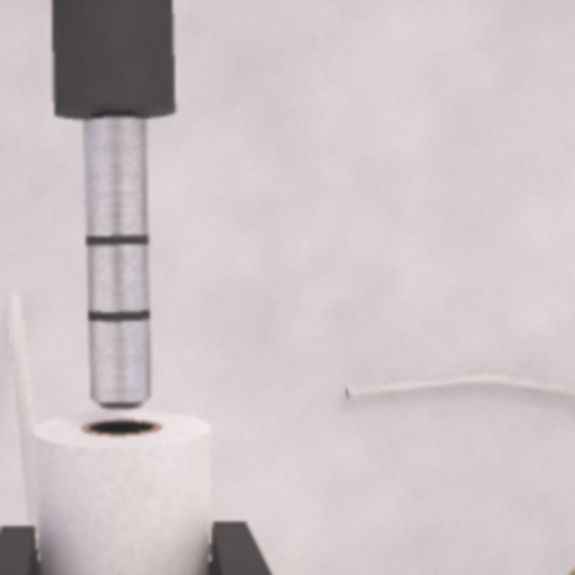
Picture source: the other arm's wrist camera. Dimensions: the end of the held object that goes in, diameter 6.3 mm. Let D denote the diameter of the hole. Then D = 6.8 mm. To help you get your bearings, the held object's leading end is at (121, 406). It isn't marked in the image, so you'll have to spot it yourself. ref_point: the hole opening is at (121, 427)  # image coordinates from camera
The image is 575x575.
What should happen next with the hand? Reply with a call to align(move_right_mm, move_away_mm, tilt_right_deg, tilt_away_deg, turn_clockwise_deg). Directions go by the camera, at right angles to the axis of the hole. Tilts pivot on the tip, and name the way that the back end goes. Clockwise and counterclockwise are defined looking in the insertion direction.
align(0.0, 0.0, 0, 0, 0)

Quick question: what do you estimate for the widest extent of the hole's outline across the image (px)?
66 px

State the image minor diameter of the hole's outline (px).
13 px

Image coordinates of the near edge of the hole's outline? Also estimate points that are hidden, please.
(121, 434)

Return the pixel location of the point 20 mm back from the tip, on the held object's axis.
(117, 210)

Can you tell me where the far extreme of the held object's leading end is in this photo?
(121, 402)

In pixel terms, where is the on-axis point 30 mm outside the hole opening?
(115, 134)

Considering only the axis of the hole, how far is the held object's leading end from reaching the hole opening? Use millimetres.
2.3 mm

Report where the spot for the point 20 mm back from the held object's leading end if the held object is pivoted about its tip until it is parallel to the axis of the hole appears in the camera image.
(117, 210)

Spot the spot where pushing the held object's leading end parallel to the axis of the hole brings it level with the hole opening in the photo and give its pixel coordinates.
(121, 427)
